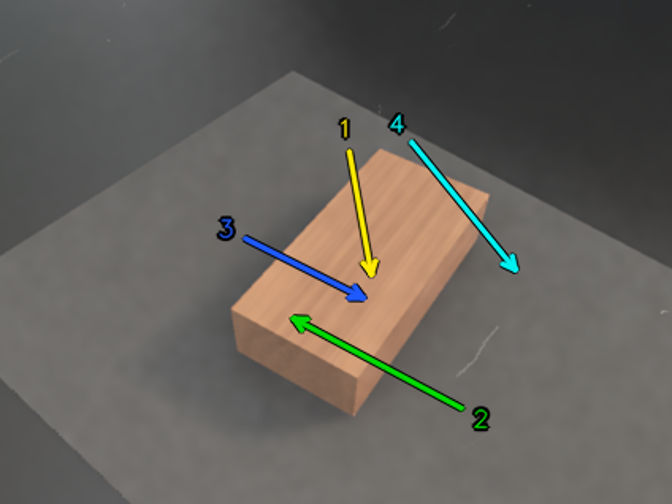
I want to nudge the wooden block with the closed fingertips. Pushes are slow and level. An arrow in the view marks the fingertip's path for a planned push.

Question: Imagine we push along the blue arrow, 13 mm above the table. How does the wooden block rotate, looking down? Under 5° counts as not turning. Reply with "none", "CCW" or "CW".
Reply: CCW

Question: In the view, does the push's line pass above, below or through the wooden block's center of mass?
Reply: Below it

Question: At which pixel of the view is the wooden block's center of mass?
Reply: [367, 270]

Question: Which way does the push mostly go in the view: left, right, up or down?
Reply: right
